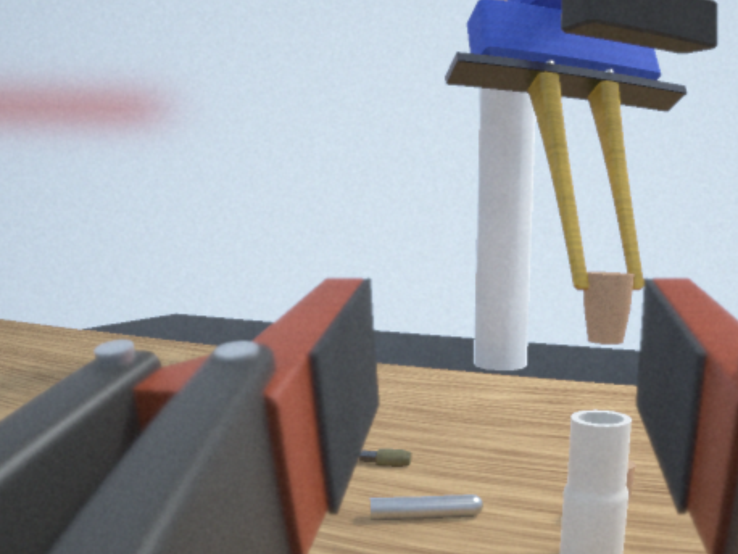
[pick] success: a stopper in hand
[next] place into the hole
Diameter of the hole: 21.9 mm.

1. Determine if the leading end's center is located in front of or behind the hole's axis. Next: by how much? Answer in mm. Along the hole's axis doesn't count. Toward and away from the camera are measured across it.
Hard to tell from this view: somewhere between 4.0 mm in front and 8.0 mm behind. A closer look or another angle would help.
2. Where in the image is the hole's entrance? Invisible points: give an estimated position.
(601, 417)
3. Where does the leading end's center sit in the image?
(605, 341)
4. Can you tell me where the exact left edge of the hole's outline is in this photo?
(578, 416)
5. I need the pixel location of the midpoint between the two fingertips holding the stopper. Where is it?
(610, 289)
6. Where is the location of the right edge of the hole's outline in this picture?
(624, 419)
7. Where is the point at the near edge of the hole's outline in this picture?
(600, 424)
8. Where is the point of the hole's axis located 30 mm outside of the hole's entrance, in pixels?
(604, 355)
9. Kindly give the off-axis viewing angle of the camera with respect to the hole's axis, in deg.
75°
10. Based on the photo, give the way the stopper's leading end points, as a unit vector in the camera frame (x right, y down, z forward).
[-0.03, 0.99, 0.12]
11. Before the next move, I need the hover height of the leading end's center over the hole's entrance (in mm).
36.3 mm
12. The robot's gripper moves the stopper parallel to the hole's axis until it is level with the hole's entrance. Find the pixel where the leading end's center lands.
(601, 417)
